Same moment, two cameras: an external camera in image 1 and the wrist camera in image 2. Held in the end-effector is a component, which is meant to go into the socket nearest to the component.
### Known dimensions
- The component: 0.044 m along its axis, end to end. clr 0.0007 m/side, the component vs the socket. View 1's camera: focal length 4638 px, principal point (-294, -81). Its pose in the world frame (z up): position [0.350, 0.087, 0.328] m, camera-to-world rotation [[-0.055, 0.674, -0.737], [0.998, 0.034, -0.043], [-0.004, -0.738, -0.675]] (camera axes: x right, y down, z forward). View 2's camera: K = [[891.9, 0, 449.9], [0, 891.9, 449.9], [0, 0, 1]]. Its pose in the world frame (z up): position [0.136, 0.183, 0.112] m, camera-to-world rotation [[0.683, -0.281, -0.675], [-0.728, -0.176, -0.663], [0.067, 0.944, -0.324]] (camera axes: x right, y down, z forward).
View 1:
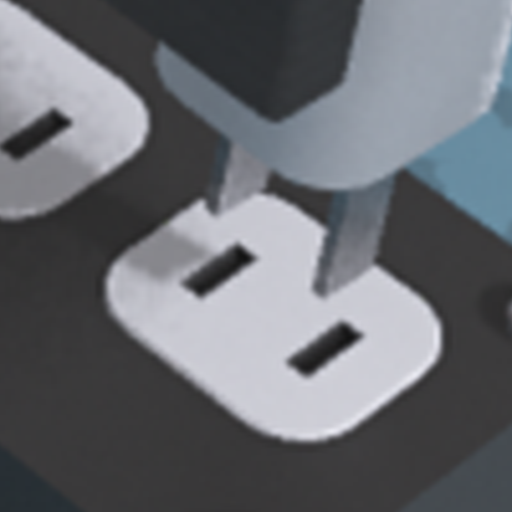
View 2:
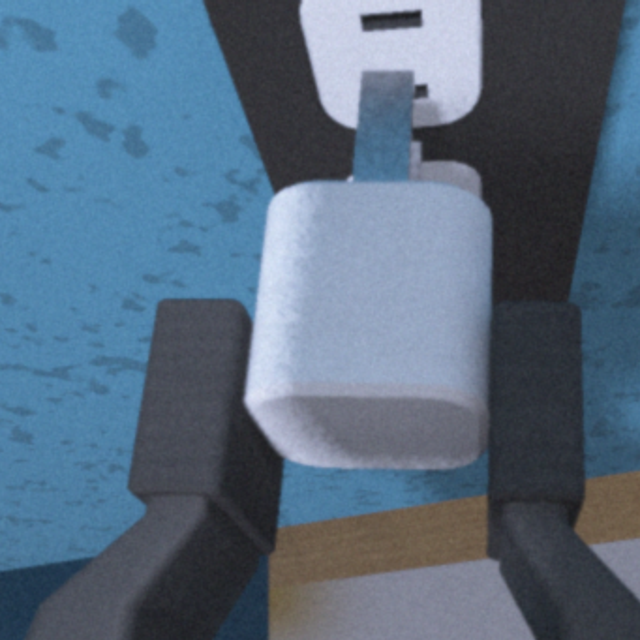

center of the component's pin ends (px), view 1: (286, 242)
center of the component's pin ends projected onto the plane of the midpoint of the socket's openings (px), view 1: (279, 306)
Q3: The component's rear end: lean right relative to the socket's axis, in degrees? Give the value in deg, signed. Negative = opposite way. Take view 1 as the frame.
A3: 5
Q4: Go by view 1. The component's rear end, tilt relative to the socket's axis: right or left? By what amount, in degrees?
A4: right, 5 degrees
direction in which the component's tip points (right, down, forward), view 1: [-0.09, 0.76, 0.64]
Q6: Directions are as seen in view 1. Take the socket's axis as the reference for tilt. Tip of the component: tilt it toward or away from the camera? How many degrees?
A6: Away, 3°
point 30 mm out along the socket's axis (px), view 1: (299, 66)
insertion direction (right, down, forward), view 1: [0.00, 0.74, 0.67]
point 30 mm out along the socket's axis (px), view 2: (408, 260)
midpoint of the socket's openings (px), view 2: (396, 58)
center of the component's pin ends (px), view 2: (393, 110)
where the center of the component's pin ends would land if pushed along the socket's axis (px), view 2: (390, 58)
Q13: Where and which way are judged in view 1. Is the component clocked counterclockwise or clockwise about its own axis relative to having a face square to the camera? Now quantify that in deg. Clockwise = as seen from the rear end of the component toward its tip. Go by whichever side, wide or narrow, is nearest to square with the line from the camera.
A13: clockwise, 34 degrees
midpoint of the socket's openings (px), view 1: (271, 309)
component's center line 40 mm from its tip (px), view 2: (374, 398)
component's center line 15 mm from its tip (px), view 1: (316, 116)
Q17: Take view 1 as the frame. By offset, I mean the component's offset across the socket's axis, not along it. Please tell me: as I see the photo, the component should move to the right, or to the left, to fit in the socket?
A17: To the left
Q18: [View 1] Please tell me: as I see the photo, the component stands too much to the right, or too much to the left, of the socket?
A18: Too much to the right
